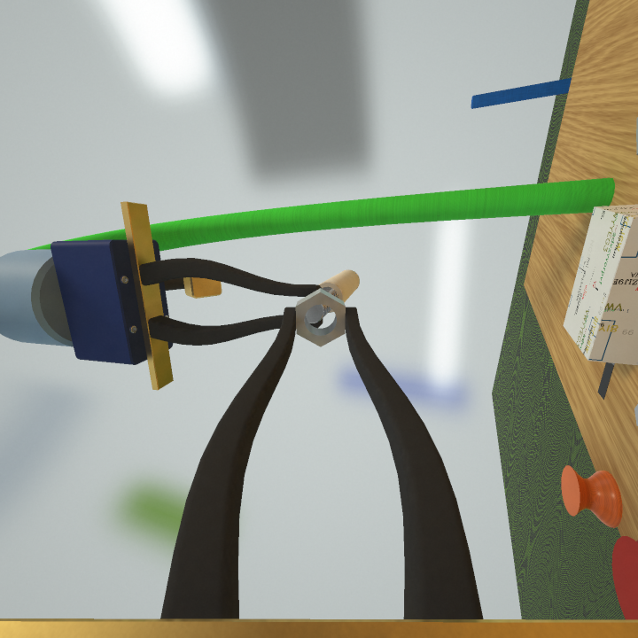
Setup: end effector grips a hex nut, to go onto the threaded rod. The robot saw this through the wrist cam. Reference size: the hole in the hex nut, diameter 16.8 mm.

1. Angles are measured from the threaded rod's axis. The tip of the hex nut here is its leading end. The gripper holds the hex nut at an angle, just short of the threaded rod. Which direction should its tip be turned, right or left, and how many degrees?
Right, 14.3 degrees
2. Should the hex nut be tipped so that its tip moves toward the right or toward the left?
Its tip should move toward the right.
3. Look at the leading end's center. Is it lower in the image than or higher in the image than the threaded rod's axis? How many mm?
0.5 mm lower
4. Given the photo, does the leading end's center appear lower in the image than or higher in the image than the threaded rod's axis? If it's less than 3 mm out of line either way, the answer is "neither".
neither
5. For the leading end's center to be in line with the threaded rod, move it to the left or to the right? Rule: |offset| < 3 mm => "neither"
left
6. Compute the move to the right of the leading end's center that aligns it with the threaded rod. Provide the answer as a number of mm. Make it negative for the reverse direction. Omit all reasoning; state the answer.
-6.8
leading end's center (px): (320, 314)
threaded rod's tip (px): (310, 310)
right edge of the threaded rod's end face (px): (323, 311)
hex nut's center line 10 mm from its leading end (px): (320, 318)
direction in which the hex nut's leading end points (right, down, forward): [0.00, -0.25, 0.97]
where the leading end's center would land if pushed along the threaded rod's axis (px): (322, 312)
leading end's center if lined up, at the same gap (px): (308, 312)
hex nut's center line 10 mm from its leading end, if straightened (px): (315, 318)
